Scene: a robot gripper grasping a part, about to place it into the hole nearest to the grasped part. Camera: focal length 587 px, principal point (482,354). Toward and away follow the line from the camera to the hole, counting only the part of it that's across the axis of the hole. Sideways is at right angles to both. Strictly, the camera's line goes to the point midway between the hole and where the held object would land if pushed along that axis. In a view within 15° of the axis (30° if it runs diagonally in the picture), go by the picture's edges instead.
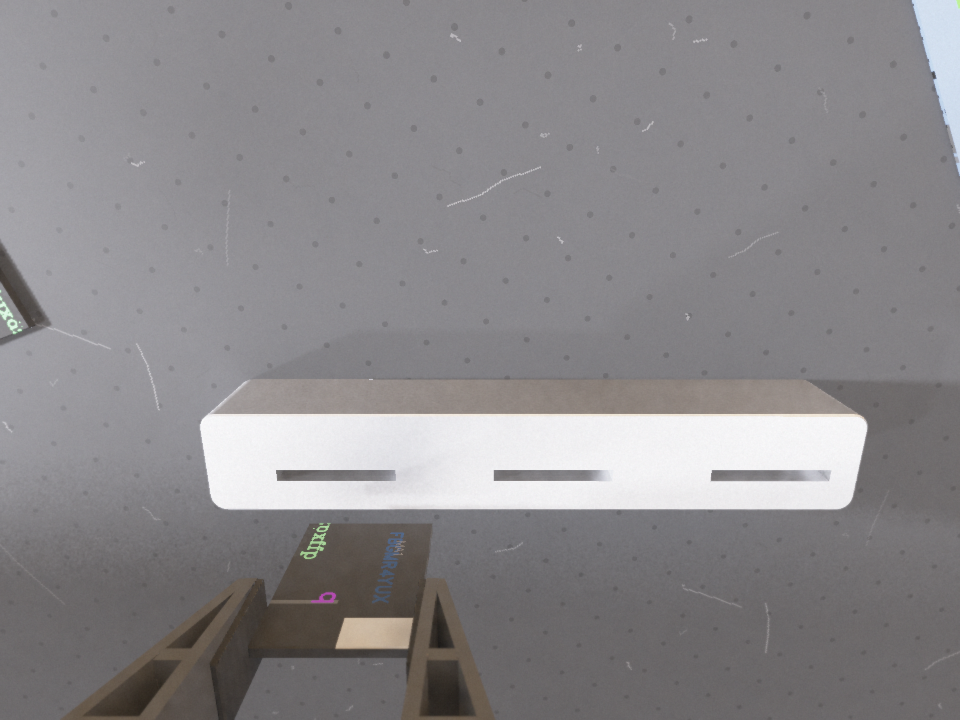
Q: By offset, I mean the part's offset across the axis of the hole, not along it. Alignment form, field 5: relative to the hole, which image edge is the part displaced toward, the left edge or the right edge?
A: Right edge
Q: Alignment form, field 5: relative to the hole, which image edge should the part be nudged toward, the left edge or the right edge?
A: Left edge
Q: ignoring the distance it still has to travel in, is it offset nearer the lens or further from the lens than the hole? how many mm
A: further from the lens, 3.7 mm
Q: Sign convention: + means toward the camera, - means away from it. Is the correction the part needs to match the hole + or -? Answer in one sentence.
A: The correction is +.
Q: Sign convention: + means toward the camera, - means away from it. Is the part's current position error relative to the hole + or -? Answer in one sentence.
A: The error is -.
